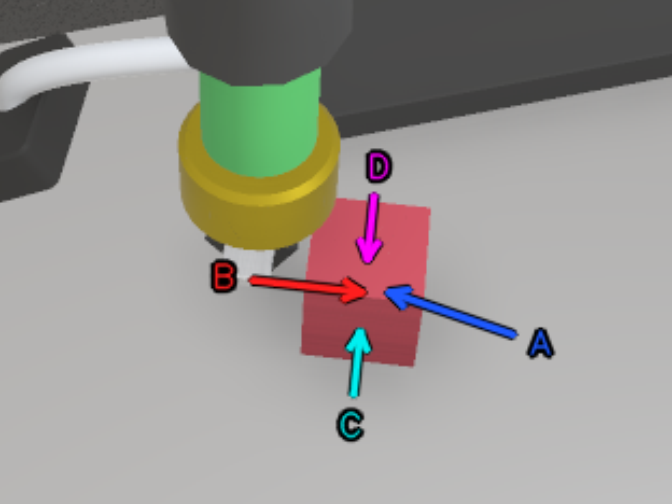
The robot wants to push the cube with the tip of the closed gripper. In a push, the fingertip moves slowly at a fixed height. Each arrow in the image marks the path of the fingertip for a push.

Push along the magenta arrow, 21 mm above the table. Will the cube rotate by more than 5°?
No
